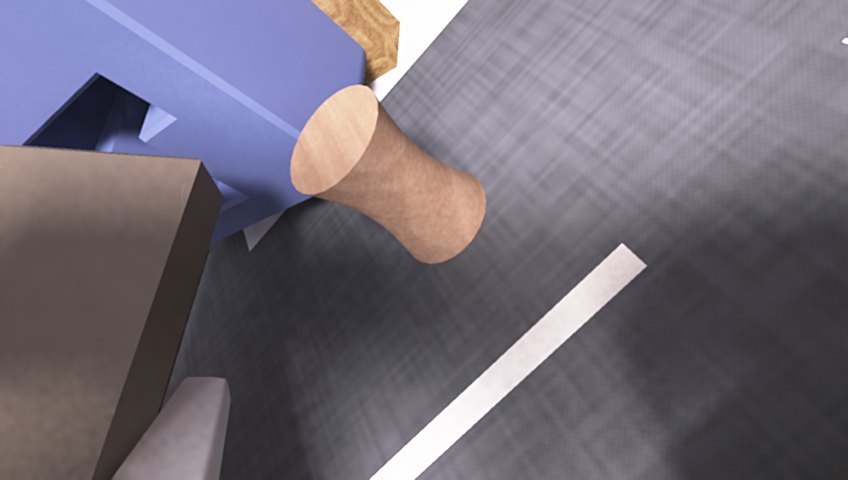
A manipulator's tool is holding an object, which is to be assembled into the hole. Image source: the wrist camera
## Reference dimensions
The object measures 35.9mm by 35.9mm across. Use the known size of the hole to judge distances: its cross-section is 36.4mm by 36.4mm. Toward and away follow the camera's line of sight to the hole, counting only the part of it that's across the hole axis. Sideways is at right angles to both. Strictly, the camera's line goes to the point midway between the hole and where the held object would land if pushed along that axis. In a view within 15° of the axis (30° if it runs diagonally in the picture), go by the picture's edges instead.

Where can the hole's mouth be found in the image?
x=150, y=168
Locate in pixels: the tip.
x=148, y=202
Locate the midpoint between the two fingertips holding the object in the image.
x=84, y=386
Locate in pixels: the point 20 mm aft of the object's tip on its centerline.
x=112, y=295
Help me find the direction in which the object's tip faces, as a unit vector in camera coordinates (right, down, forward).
[0.09, -0.88, 0.46]
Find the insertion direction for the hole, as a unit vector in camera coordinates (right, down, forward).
[0.03, -0.88, 0.47]
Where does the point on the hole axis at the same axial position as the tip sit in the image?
x=139, y=202
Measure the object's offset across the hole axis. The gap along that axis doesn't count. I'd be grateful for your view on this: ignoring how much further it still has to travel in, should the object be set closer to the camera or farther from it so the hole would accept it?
farther
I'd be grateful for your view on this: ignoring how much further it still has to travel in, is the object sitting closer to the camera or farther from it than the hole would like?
closer
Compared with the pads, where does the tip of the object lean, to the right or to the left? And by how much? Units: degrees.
Right, 5.0 degrees
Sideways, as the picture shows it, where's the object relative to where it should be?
Too far right
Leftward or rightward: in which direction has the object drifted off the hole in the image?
Rightward
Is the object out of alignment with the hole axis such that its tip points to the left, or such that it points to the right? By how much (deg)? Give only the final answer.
Right, 2.7 degrees
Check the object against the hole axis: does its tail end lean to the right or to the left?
Left
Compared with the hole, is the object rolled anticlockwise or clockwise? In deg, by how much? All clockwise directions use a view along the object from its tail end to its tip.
Clockwise, 37.9 degrees
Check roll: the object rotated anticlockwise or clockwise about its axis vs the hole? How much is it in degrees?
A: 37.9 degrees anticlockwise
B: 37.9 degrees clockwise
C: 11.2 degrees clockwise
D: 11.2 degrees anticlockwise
B
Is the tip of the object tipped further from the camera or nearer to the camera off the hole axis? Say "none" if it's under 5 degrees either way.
none
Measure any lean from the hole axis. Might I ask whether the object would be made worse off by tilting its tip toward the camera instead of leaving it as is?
Yes
